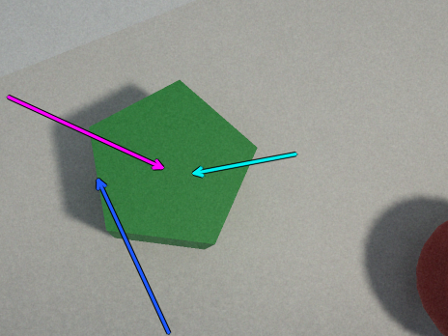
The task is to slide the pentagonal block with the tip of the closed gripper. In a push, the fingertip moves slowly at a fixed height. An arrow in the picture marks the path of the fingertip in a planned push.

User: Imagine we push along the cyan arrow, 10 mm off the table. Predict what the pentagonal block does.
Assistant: It slides along with almost no turn.

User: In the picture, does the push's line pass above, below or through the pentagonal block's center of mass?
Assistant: Through it

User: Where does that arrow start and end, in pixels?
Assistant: From [295, 154] to [194, 173]
